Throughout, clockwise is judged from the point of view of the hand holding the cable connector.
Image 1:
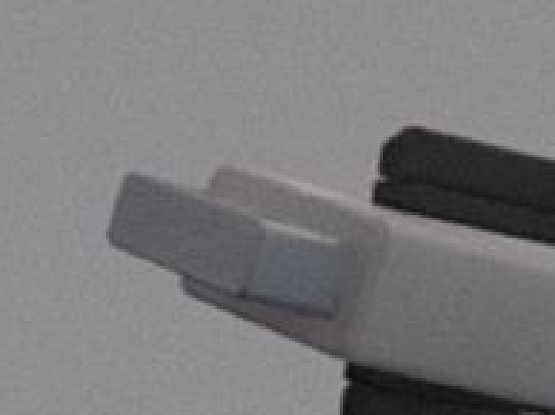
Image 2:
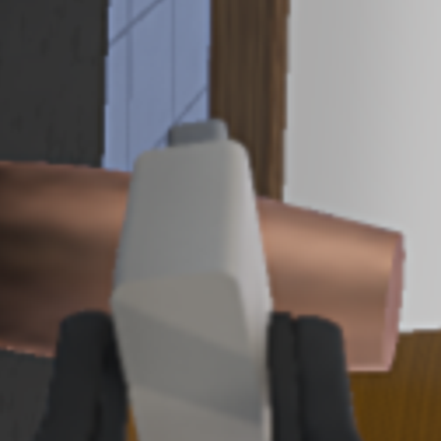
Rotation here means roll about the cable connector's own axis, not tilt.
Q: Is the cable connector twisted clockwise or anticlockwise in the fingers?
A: Anticlockwise
